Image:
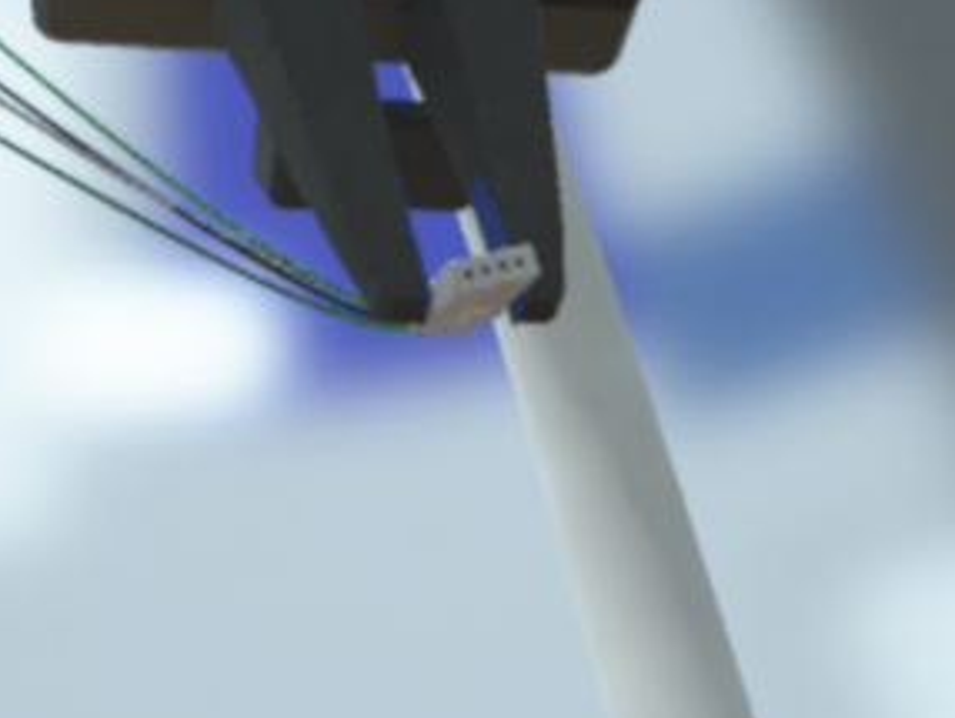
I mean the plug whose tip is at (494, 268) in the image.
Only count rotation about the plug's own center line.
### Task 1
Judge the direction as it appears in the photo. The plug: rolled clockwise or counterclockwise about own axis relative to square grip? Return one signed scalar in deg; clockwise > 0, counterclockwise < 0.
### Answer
-13
